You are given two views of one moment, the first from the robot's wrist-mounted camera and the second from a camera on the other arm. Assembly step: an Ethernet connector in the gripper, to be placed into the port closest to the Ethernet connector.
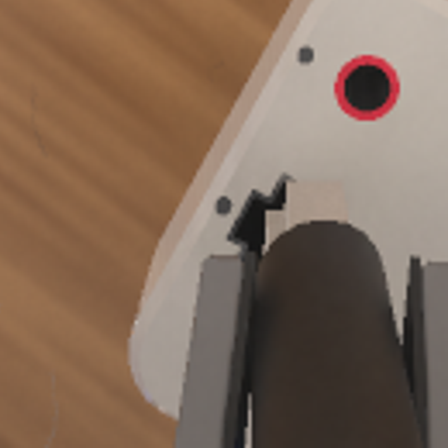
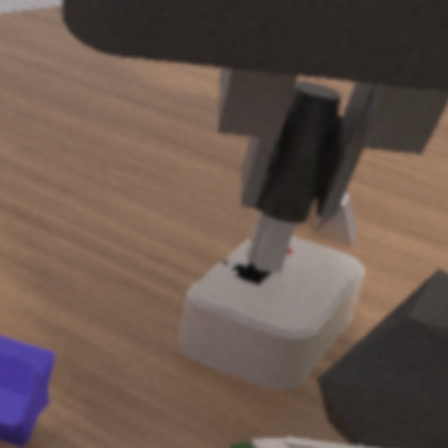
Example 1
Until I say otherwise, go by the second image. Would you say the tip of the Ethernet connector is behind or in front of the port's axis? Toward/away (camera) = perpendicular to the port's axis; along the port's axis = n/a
behind
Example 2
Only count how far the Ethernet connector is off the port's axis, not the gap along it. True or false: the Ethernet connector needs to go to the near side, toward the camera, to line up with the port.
True
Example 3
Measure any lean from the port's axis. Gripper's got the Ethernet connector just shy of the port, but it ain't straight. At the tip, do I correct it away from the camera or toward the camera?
Away
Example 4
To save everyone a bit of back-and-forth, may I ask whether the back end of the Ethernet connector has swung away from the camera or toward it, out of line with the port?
Away
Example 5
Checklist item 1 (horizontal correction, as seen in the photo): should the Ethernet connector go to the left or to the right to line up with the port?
Left
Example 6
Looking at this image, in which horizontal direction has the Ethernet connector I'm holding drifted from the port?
To the right.
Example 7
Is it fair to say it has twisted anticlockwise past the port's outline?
Yes
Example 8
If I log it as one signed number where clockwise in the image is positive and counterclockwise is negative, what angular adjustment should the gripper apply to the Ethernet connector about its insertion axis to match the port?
27°
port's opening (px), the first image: x=285, y=238
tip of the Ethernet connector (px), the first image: x=311, y=231
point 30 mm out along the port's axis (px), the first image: x=272, y=432
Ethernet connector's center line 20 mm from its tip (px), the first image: x=321, y=336
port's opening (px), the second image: x=253, y=273
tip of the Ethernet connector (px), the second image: x=266, y=263
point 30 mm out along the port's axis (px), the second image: x=278, y=168
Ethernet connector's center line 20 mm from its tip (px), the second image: x=286, y=193
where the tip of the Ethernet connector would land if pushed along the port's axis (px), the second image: x=264, y=270
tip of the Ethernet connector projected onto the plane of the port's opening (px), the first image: x=312, y=219
